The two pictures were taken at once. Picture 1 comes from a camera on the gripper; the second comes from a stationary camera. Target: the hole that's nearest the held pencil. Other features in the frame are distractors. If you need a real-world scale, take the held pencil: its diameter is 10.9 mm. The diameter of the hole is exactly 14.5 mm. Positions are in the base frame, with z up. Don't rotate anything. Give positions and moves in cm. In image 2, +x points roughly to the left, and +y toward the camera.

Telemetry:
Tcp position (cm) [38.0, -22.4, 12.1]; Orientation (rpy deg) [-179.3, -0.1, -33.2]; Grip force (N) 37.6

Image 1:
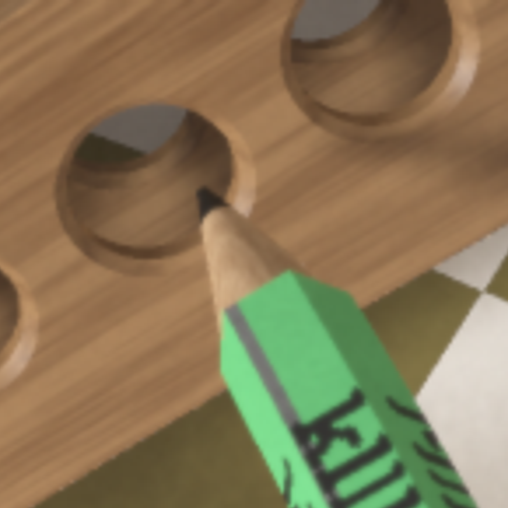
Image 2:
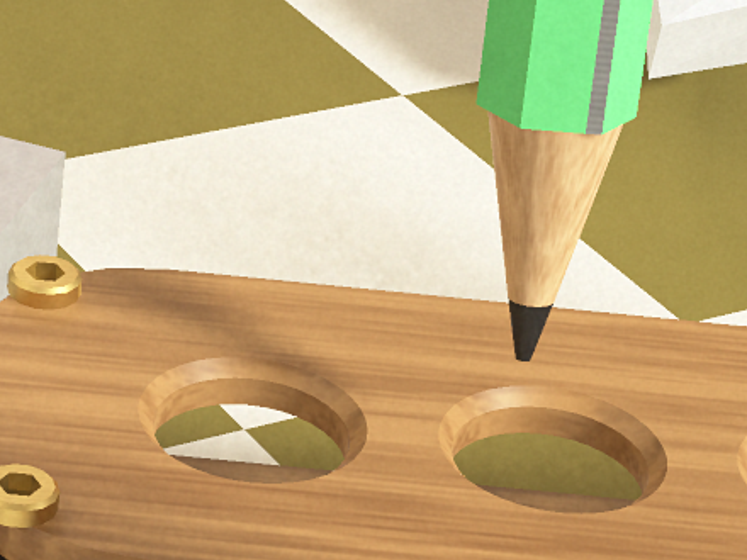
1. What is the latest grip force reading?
37.6 N
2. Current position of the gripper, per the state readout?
[38.0, -22.4, 12.1]
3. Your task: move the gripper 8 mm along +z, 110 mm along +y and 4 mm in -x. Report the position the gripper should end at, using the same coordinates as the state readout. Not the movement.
[37.6, -11.4, 12.9]
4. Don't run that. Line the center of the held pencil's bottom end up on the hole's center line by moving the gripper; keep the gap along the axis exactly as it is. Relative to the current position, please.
[-0.3, -0.2, 0.0]
